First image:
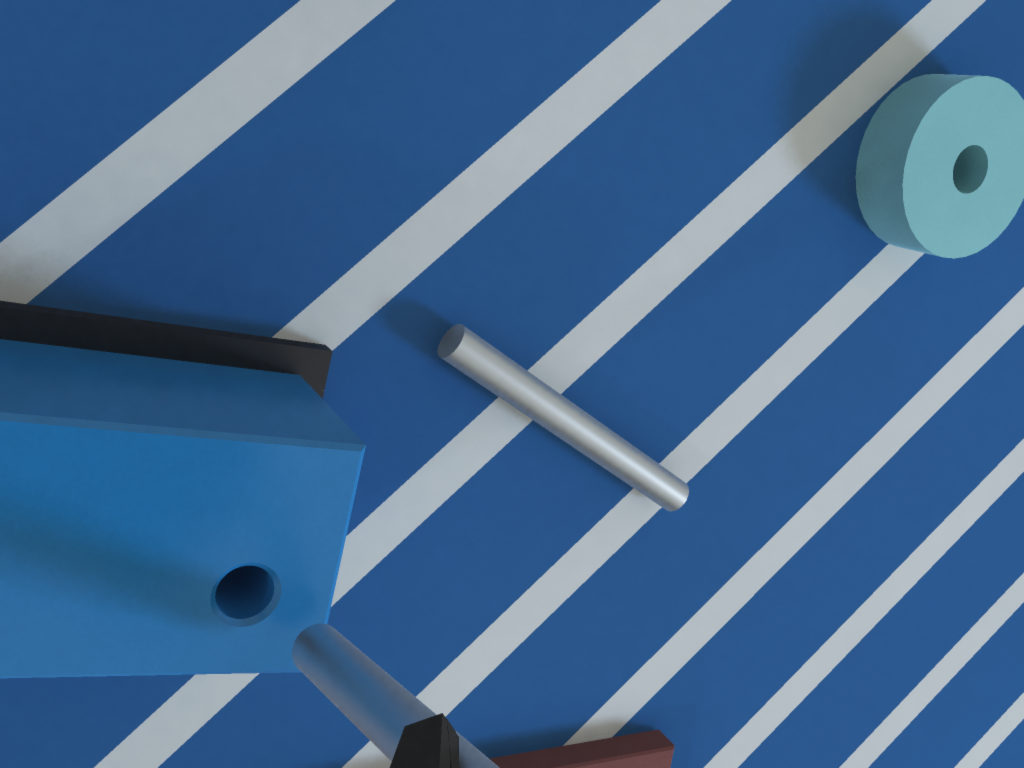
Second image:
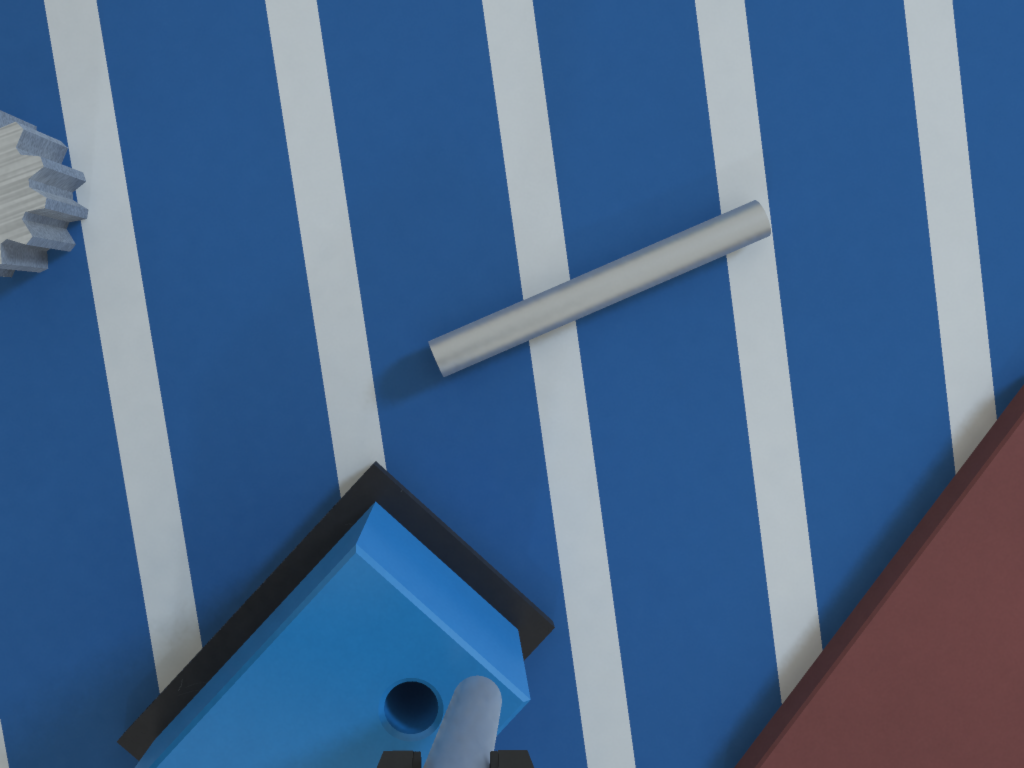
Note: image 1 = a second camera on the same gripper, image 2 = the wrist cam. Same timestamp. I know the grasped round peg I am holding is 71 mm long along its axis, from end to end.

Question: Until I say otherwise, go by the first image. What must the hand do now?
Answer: Swing the grasped round peg's rear end 8.7° left and 5.5° away from the camera, pivoting on its tip. Move the grasped round peg 5.4 mm left and 10.0 mm towards the camera. Then guide it straight in.
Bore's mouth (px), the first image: (246, 595)
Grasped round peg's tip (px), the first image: (316, 648)
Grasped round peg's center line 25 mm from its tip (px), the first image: (387, 713)
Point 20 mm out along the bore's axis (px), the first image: (279, 662)
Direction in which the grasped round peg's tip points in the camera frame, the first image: [-0.53, -0.13, 0.84]
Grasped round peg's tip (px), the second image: (477, 700)
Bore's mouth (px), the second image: (410, 709)
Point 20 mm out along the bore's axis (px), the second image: (404, 761)
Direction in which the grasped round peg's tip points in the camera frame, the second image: [0.02, 0.10, 0.99]
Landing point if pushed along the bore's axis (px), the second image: (476, 685)
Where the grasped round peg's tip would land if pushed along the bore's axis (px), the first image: (304, 626)
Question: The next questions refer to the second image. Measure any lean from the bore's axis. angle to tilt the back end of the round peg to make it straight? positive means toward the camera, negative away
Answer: -9.3°
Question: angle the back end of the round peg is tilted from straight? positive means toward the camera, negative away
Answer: +9.3°
